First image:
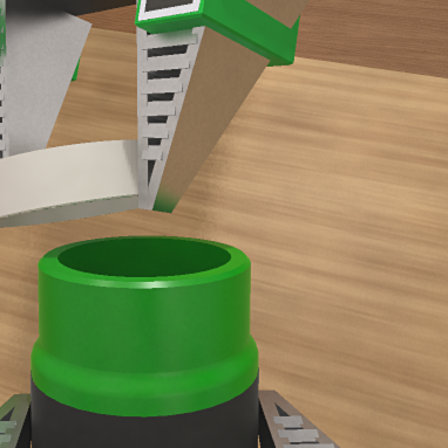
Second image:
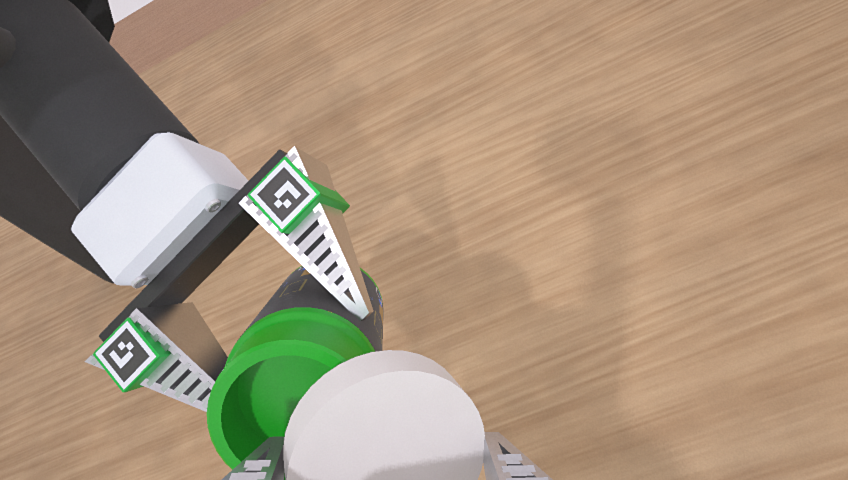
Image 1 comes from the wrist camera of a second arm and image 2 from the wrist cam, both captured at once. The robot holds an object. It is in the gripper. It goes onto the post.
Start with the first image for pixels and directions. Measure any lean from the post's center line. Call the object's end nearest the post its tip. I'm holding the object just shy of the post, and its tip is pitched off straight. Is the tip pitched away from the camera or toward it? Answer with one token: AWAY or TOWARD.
TOWARD

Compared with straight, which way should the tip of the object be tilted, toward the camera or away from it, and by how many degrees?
Away from the camera, 13°

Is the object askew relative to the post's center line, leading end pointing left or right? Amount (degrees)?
Right, 8°

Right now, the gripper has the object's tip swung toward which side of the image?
Right

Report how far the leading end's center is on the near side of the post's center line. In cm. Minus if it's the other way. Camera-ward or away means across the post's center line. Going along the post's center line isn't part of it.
-1.91
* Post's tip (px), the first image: (144, 254)
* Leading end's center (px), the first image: (80, 211)
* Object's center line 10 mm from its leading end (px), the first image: (74, 170)
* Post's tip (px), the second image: (290, 419)
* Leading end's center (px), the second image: (380, 437)
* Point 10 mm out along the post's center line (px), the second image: (282, 440)
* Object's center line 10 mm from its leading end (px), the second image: (390, 461)
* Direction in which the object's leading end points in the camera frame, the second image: [-0.32, -0.20, 0.92]
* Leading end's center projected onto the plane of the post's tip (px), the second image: (380, 424)
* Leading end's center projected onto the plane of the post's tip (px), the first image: (81, 238)

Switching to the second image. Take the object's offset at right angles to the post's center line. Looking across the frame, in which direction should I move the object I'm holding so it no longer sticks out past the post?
To the left.
